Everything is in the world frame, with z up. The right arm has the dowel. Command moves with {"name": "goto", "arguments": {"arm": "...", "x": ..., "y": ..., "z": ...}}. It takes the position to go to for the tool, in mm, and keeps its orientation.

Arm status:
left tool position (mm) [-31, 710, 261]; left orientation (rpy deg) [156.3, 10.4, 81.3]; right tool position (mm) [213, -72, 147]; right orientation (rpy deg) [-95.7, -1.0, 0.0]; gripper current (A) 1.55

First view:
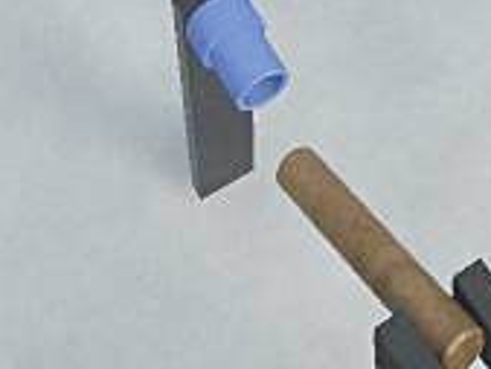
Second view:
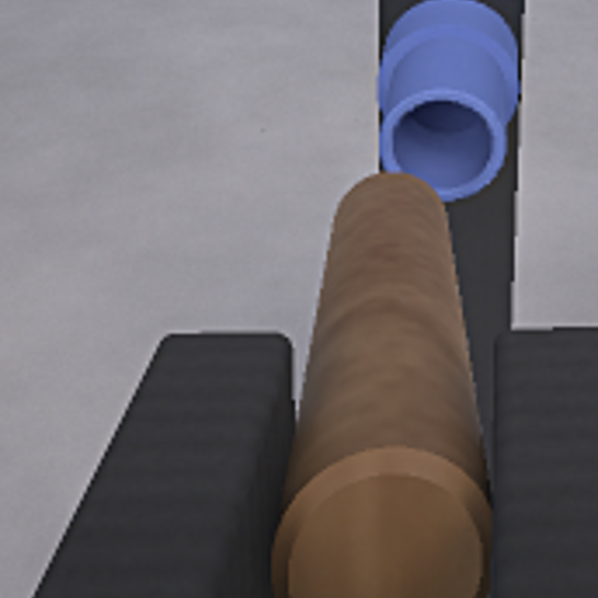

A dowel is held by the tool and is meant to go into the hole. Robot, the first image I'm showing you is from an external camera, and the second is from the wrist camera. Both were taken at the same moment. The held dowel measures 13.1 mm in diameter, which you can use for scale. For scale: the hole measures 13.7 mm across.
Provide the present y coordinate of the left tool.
710
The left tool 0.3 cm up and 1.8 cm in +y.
{"name": "goto", "arguments": {"arm": "left", "x": -31, "y": 728, "z": 264}}
